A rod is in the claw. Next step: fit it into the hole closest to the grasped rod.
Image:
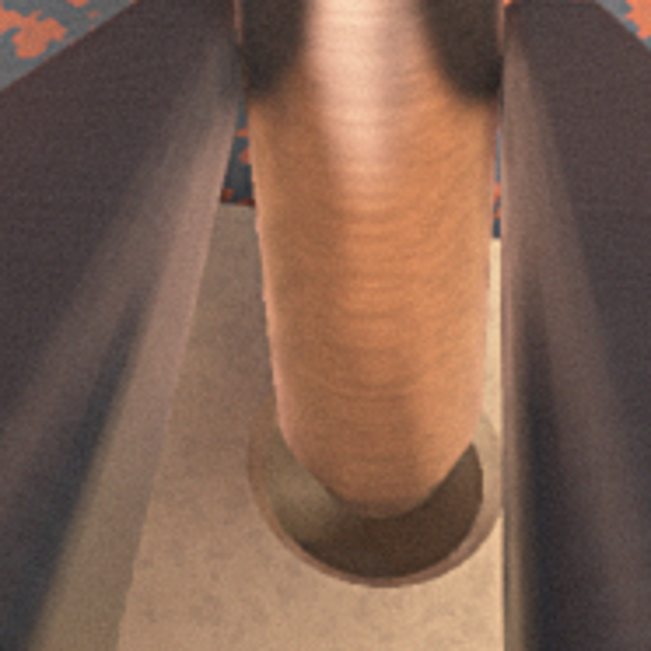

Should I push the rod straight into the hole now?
No. Tilt the rod's tail end 9 degrees to the right and 8 degrees away from the viewer, pivoting on its leading end. Then slide it straight in.
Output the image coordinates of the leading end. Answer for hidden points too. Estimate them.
[381, 453]
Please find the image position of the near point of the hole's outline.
[348, 562]
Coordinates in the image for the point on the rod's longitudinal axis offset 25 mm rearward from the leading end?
[377, 296]
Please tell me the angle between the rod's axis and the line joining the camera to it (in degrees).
27
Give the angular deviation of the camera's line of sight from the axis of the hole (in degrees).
33
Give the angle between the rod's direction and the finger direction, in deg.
66
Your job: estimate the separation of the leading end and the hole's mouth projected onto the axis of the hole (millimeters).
2.5
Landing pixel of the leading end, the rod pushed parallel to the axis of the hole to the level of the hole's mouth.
[376, 469]
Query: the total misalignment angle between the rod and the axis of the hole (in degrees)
12
